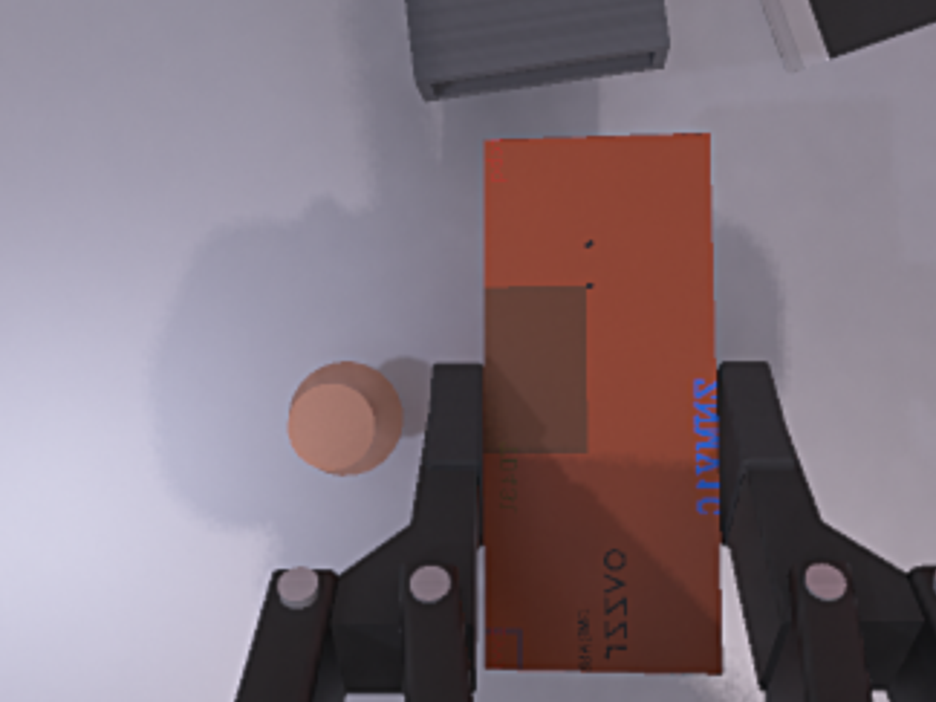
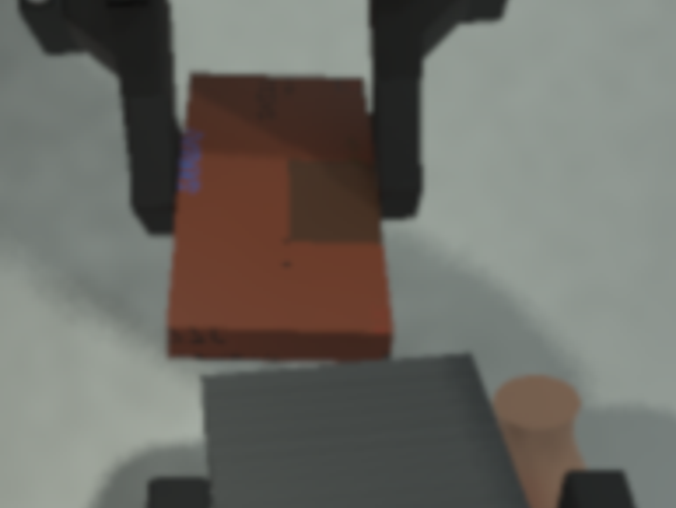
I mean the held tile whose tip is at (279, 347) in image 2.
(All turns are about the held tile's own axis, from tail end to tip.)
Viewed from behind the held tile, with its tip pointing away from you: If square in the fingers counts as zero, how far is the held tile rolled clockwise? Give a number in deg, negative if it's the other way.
-6
